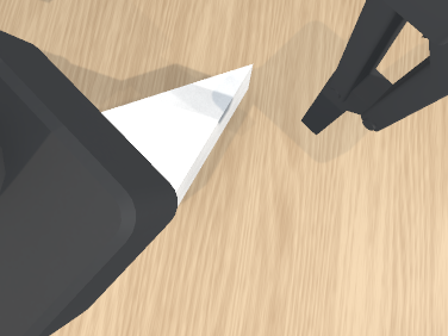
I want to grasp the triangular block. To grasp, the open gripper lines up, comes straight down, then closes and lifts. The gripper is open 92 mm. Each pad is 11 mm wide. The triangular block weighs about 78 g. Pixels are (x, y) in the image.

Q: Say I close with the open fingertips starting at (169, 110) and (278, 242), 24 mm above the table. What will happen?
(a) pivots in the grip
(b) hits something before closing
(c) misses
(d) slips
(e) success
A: b
